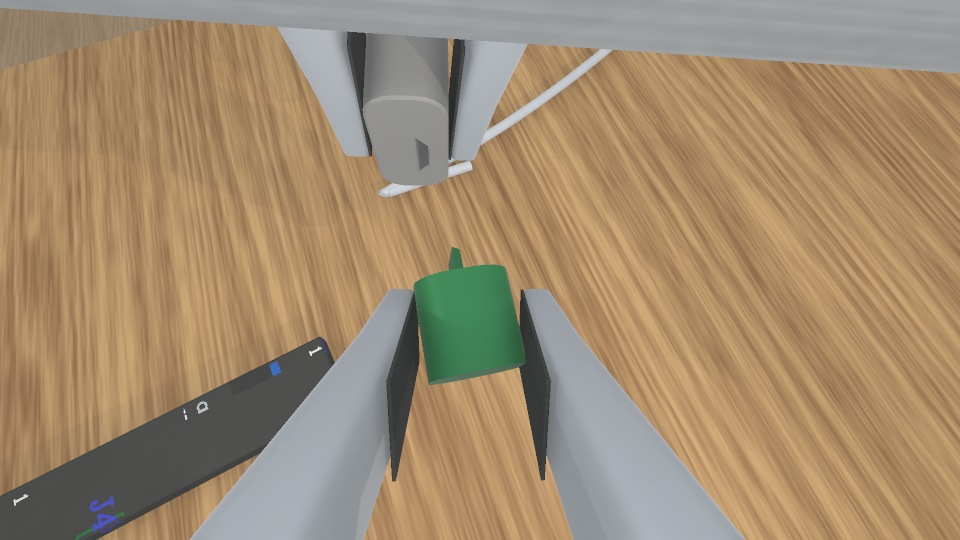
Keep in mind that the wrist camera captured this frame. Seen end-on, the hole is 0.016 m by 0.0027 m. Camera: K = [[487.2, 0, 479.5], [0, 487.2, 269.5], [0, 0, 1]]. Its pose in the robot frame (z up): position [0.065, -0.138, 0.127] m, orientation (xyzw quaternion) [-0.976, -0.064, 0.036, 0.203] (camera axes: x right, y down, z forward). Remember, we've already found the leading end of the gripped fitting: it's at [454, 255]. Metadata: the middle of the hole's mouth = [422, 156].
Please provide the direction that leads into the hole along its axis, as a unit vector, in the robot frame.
[-0.15, 0.98, 0.14]
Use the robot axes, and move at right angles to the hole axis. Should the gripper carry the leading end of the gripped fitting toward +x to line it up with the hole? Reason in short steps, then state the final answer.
Move to the right ≈ -7.3 mm, along [0.98, 0.17, -0.12]
Move further from the camera ≈ 0.3 mm, along [-0.15, 0.12, -0.98]
x: -7.3 × 0.98 + 0.3 × -0.15 = -7.2 mm
Final answer: no
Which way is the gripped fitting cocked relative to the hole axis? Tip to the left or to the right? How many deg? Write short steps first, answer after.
Tip at [454, 255]
20 mm back along its center line: [470, 341]
If it were straight, that would be at [454, 343]
The difference has a component of 16.2 px to the right
At about 4.61 px/mm, that's 16.2 / 4.61 = 3.5 mm
Its tail end leans asin(3.5 / 20) = 10° that way, so its tip points to the left
Final answer: left, 10°
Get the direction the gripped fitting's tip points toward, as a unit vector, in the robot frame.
[-0.32, 0.93, 0.15]
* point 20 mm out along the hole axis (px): [422, 235]
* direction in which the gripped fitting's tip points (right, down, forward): [-0.20, -0.95, 0.26]
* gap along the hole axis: 25.0 mm
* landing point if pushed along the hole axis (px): [453, 156]
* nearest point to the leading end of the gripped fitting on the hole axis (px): [421, 255]
